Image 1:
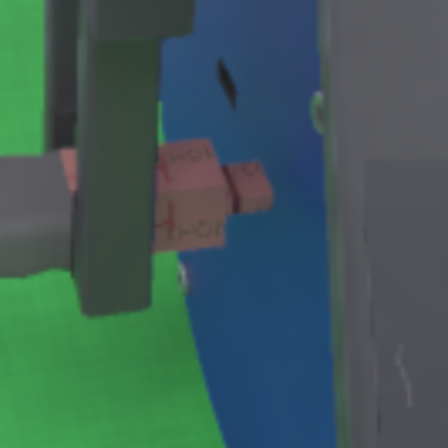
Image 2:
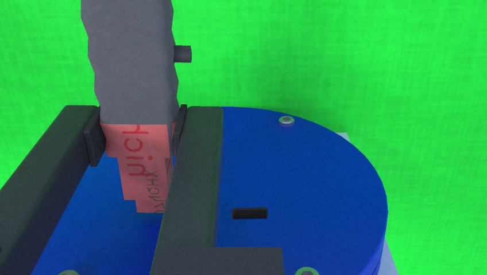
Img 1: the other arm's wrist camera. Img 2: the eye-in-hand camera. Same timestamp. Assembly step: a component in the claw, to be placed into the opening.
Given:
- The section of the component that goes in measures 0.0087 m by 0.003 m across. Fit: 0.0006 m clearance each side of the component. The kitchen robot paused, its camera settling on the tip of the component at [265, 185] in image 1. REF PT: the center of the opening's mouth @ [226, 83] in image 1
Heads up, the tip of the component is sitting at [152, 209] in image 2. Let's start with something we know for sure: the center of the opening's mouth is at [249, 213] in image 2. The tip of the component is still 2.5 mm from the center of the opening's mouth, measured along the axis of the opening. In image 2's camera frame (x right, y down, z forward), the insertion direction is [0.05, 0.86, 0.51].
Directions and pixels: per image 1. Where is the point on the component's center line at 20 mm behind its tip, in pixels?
[142, 199]
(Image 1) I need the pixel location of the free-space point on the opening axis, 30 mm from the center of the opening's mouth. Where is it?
[58, 106]
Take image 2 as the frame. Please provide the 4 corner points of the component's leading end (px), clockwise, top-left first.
[139, 206], [167, 206], [166, 212], [137, 212]
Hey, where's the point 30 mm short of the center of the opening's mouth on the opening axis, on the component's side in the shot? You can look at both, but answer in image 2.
[245, 124]
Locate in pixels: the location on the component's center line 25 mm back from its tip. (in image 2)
[143, 137]
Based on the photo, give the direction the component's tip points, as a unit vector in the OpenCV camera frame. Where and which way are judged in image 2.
[-0.01, 0.85, 0.52]
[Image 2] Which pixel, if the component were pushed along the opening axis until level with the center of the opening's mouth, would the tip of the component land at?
[154, 216]
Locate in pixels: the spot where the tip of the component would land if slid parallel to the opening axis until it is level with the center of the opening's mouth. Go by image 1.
[280, 182]
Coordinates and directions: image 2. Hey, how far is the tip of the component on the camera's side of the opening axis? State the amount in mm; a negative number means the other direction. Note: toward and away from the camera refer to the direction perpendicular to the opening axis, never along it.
-5
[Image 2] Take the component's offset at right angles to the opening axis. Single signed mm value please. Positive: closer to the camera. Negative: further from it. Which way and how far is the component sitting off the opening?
-5
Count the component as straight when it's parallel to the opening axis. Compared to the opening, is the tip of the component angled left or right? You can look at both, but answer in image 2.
Left.
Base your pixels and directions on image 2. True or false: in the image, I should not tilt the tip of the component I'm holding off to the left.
True
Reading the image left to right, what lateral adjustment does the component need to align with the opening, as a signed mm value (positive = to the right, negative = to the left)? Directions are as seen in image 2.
+28 mm
